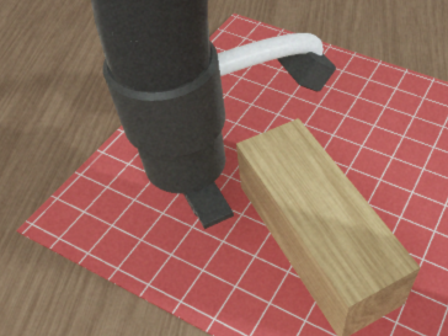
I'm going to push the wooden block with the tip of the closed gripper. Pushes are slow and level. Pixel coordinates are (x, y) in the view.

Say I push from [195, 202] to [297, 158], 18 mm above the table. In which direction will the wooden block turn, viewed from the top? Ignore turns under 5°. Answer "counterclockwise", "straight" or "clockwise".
clockwise
